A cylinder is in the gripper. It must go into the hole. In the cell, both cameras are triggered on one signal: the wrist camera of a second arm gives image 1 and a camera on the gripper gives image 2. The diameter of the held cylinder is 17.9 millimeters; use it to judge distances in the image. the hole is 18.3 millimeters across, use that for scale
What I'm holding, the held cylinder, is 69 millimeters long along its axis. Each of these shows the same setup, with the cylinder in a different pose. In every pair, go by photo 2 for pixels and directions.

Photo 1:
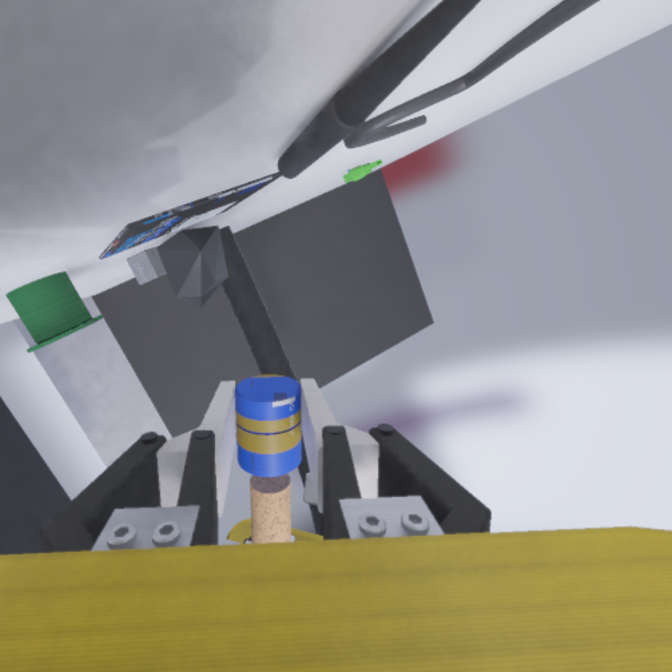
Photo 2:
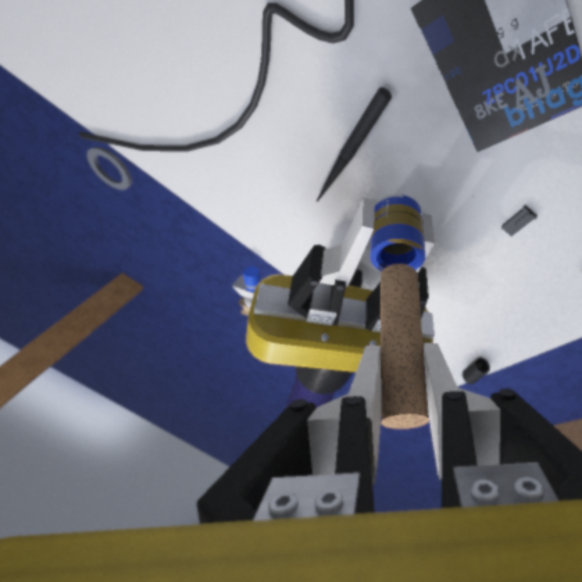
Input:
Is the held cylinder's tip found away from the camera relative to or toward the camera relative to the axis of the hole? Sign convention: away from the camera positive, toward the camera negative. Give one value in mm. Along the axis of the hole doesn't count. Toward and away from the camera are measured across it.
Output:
0.0

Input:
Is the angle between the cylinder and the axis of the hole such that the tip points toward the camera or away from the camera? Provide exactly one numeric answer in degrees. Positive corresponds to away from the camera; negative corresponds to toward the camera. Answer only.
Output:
0.0
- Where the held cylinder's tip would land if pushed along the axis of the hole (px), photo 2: (398, 257)

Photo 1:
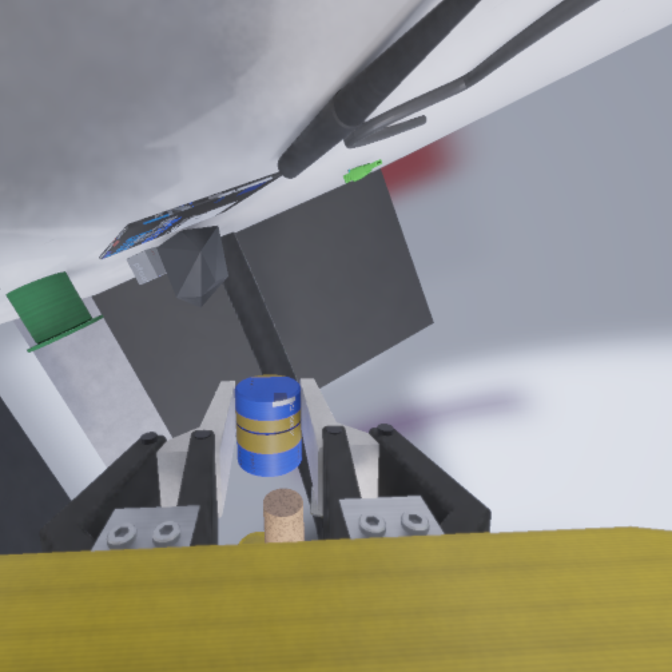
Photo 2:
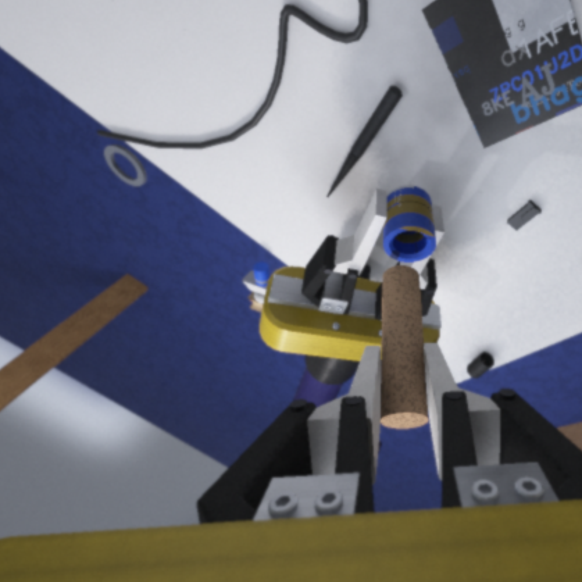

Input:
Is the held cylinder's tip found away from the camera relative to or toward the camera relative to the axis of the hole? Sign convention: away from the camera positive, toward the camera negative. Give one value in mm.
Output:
-1.6

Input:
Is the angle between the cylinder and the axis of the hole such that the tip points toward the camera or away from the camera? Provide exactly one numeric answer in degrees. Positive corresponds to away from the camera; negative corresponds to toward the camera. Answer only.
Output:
1.0
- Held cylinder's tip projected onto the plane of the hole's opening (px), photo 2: (399, 243)

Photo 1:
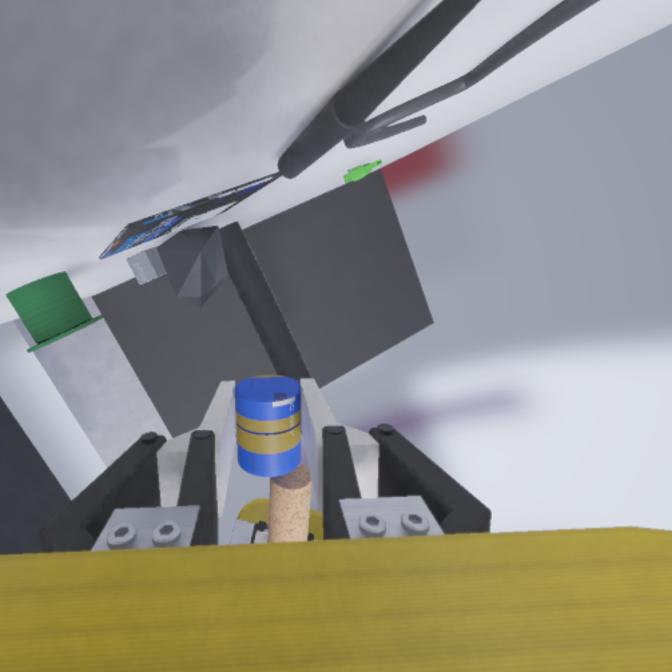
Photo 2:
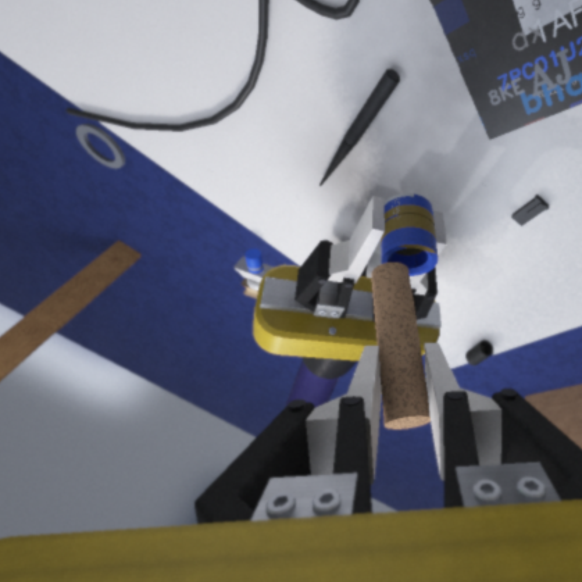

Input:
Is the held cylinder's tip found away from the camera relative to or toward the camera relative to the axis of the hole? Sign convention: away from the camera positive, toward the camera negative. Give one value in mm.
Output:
-0.3

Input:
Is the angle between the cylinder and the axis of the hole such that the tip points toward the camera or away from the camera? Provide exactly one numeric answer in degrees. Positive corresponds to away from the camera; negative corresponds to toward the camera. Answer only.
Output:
2.1
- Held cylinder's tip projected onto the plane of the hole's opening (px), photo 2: (389, 261)

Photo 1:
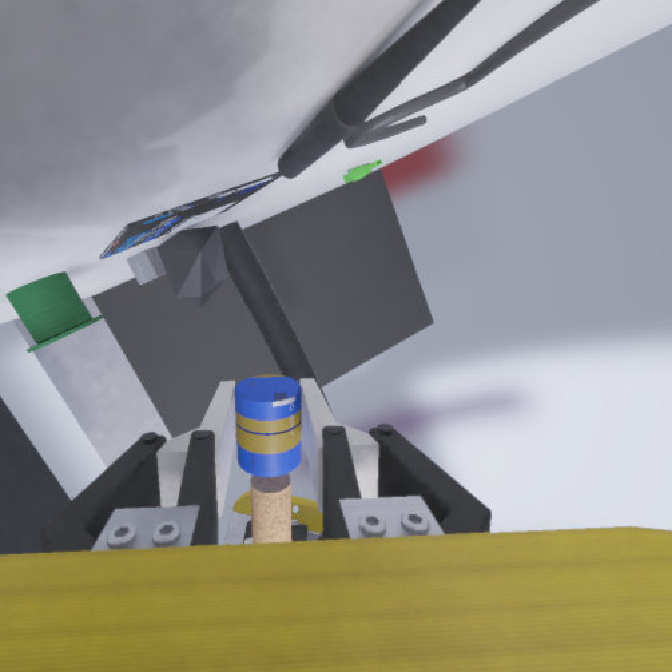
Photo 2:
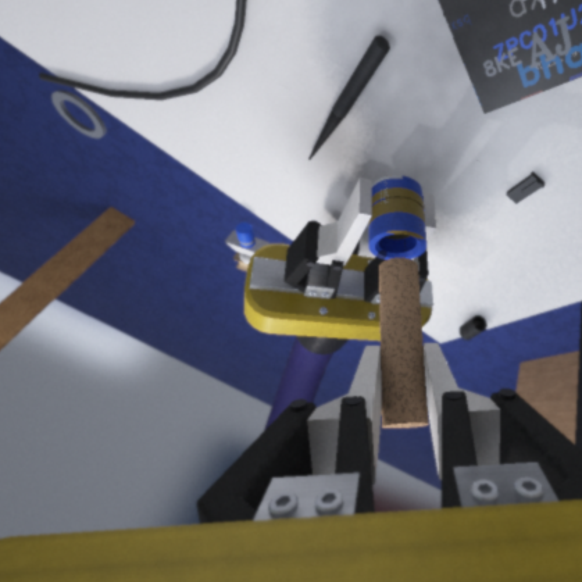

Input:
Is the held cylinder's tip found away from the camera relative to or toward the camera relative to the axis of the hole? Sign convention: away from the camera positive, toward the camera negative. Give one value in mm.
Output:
-0.1

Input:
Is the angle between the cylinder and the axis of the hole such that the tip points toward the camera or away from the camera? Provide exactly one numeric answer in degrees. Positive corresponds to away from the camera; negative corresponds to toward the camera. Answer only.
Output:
0.0
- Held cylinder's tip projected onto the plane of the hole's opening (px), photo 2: (397, 246)

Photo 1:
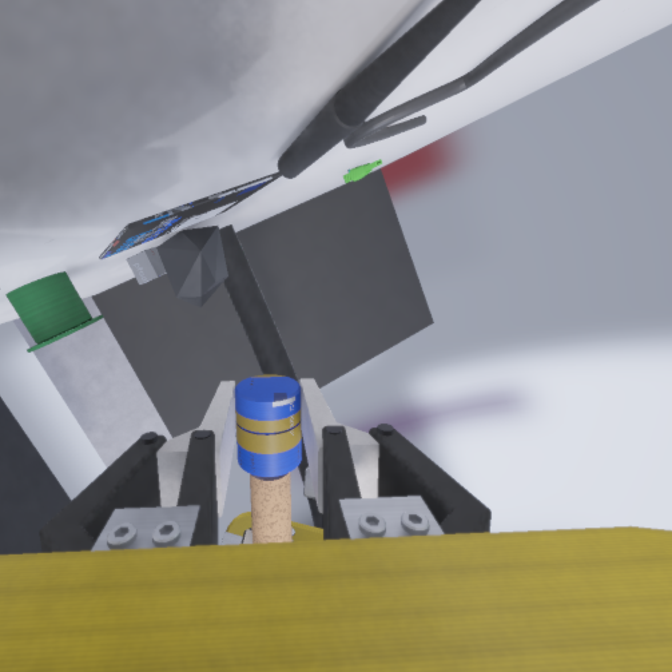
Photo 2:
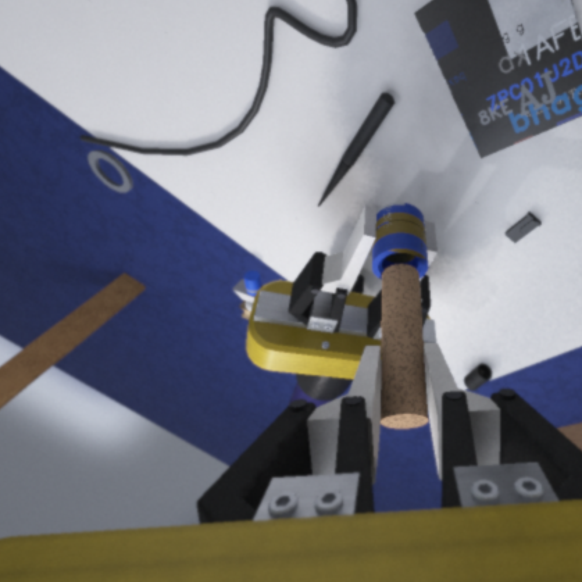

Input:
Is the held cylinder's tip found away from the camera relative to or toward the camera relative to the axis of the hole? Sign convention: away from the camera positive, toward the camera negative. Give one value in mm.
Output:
0.0

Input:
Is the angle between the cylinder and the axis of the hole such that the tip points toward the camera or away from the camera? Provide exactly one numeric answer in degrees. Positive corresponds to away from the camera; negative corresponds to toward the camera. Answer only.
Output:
0.1
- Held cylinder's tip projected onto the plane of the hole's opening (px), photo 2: (400, 267)
